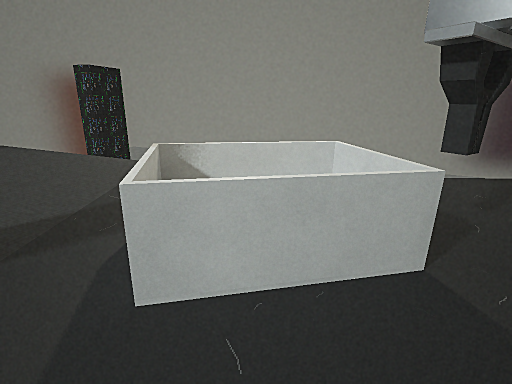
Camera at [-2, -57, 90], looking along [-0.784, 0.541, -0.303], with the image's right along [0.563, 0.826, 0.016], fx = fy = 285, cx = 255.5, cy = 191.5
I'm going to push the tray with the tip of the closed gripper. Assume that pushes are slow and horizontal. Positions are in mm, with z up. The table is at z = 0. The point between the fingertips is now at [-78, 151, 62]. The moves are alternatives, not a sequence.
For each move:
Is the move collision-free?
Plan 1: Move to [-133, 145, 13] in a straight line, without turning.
No.
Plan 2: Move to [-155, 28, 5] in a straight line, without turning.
No.
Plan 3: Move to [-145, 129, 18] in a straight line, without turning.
No.
